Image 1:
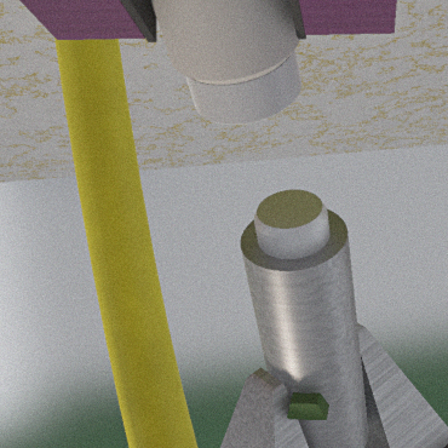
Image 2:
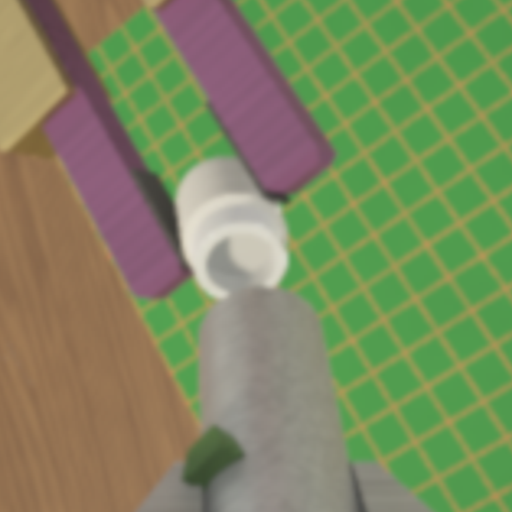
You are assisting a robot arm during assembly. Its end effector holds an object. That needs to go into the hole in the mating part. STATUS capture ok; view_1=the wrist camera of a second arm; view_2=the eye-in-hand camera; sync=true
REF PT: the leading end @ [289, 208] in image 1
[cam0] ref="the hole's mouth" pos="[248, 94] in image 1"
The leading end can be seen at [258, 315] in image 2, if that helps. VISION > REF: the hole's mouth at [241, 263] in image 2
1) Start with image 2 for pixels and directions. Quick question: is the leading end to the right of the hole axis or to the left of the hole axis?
Right

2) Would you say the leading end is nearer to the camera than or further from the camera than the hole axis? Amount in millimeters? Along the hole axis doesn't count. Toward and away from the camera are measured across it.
Nearer, 4 mm

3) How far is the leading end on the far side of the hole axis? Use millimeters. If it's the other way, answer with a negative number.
-4

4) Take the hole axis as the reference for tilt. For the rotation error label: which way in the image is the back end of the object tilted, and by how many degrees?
Left, 5°

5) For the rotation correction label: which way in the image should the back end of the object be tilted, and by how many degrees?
Right, 5°

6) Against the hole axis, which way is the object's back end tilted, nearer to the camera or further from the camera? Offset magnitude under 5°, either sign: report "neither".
neither

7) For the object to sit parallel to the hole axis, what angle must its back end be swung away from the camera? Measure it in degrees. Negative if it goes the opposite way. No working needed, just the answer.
1
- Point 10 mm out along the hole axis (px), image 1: [261, 144]
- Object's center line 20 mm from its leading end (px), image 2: [266, 390]
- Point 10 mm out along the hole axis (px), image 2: [248, 292]
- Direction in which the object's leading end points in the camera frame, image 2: [0.00, -0.47, 0.88]
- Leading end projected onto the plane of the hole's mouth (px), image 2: [241, 247]
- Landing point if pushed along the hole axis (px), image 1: [263, 101]
